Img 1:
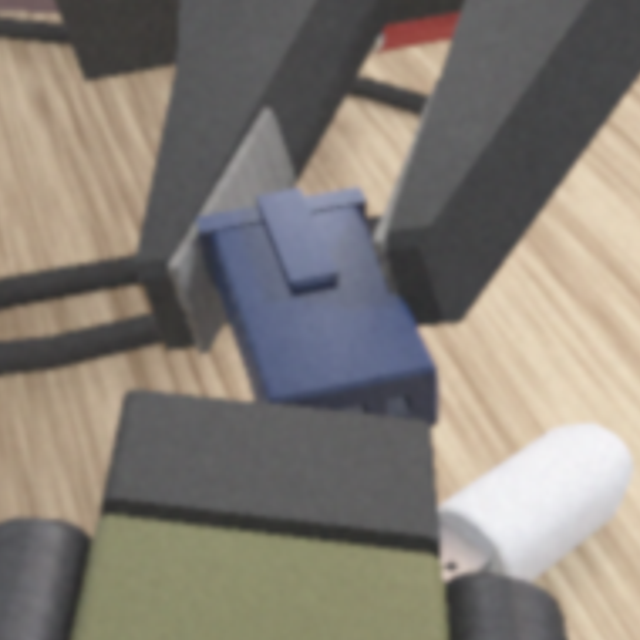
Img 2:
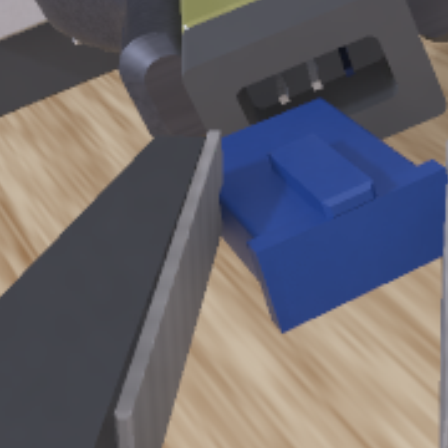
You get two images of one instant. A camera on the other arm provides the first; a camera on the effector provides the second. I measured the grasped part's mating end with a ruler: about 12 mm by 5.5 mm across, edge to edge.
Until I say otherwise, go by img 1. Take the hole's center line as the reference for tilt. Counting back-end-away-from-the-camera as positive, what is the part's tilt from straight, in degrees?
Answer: -2 degrees
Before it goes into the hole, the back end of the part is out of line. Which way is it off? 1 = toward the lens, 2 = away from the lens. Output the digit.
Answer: 1
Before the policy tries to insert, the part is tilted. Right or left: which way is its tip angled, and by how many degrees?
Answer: Right, 17 degrees
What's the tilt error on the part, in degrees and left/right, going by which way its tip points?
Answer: 17° right
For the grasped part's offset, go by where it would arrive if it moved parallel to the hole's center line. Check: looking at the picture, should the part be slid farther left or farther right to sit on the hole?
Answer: Farther left
